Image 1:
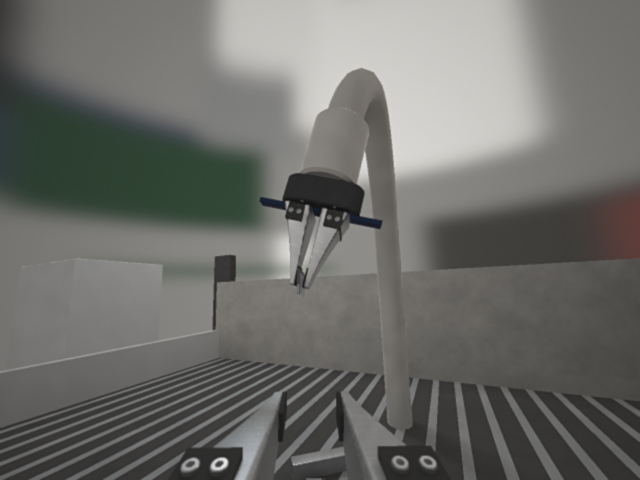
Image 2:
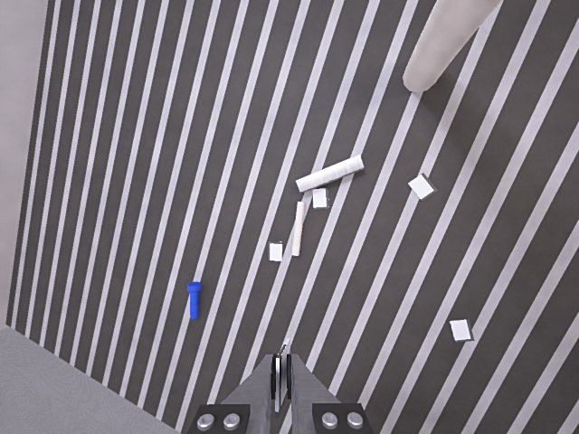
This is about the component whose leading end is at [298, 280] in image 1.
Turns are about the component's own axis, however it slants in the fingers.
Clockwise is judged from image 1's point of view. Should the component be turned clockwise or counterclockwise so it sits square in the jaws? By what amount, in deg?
15° clockwise
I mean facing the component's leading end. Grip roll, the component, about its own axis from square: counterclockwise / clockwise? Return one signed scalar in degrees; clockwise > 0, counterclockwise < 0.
-15
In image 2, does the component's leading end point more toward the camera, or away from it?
away
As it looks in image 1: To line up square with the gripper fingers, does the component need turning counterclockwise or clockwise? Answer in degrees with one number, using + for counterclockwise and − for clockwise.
-15
